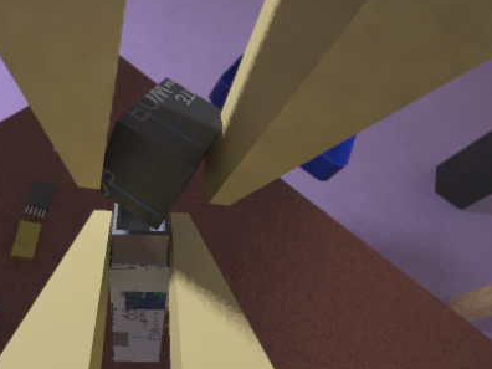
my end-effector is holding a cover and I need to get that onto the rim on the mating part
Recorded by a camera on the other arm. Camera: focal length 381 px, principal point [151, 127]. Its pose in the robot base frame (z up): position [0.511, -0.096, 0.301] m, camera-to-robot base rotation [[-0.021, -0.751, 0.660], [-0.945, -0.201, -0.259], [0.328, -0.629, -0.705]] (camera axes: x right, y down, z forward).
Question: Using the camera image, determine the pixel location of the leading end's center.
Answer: [147, 179]
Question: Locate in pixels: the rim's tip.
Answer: [141, 202]
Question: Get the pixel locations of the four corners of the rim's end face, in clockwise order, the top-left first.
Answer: [118, 174], [167, 176], [169, 235], [111, 233]
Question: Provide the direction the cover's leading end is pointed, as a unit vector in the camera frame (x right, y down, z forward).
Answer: [-0.32, 0.72, 0.62]
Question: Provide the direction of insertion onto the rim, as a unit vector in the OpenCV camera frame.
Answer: [-0.04, 0.77, 0.64]
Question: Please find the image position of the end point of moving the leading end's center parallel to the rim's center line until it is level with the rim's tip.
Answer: [146, 200]
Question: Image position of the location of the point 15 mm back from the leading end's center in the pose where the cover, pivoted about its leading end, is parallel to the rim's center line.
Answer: [149, 143]
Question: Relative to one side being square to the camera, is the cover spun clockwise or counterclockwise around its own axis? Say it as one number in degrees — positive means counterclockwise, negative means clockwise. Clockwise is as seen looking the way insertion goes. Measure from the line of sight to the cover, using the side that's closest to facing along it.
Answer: -9
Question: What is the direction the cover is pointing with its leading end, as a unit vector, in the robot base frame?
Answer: [-0.13, 0.00, -0.99]
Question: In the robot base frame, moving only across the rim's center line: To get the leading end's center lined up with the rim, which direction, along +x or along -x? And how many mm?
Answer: -x, 0.9 mm
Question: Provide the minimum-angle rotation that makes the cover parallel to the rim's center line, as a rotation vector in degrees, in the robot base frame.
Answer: [-16, 2, 2]
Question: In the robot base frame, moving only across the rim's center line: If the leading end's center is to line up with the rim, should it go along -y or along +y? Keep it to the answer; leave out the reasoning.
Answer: +y
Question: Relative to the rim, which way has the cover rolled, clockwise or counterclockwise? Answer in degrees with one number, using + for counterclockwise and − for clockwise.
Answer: -28
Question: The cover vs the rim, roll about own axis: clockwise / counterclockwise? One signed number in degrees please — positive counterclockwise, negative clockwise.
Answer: -28
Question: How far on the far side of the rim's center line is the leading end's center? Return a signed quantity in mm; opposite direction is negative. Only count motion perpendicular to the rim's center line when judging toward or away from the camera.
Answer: 1.0
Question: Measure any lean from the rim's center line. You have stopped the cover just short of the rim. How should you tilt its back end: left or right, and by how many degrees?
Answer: Left, 16°
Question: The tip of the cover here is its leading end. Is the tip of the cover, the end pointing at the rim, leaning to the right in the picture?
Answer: No
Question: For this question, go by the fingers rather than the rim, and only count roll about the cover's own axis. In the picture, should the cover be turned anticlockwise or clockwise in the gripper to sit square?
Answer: anticlockwise
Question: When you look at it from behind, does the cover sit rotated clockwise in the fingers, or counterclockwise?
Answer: clockwise
